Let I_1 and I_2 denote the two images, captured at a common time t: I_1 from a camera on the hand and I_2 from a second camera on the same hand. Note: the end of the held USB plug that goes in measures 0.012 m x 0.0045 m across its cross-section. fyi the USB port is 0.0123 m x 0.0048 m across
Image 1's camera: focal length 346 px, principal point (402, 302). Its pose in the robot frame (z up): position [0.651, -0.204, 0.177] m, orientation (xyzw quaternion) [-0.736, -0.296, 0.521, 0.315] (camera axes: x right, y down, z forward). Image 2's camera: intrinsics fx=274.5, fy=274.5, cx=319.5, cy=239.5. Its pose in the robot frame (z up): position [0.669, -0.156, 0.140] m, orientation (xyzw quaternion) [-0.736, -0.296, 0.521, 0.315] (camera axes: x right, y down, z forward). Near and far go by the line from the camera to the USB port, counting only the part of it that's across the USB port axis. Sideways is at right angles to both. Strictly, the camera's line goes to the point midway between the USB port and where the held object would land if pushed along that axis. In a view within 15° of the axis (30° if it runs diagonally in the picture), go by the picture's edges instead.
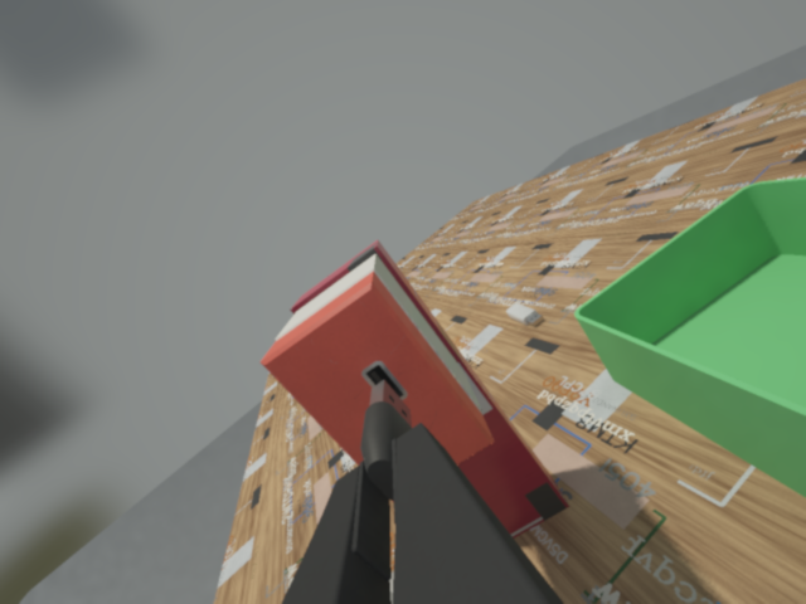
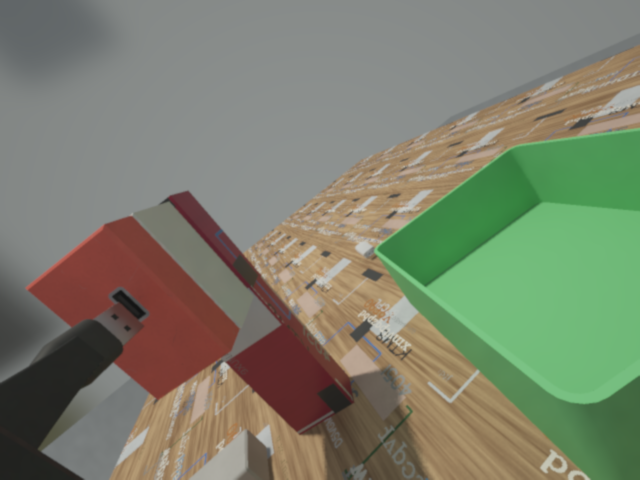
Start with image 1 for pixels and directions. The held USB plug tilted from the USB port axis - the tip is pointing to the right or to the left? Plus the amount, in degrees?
1 degree right
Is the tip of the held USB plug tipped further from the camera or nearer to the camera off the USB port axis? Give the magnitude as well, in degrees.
2 degrees further
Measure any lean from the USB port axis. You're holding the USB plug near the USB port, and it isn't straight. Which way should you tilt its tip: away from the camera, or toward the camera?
toward
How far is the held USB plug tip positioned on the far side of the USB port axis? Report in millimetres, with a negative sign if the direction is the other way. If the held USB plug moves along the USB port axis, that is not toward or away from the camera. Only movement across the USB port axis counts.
2
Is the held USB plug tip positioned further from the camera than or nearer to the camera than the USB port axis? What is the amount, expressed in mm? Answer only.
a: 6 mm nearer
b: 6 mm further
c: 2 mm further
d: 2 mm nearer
c
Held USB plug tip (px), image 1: (391, 399)
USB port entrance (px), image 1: (384, 384)
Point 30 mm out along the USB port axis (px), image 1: (385, 459)
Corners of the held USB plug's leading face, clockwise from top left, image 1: (371, 388), (384, 379), (410, 410), (398, 418)
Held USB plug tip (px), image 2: (127, 317)
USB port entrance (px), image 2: (129, 305)
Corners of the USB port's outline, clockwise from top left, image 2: (111, 296), (120, 289), (146, 313), (137, 320)
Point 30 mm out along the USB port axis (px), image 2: (57, 365)
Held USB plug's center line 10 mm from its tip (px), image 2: (106, 334)
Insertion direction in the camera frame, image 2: [-0.05, -0.28, 0.96]
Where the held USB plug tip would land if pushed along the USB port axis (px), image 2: (135, 310)
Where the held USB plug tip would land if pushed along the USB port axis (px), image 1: (390, 390)
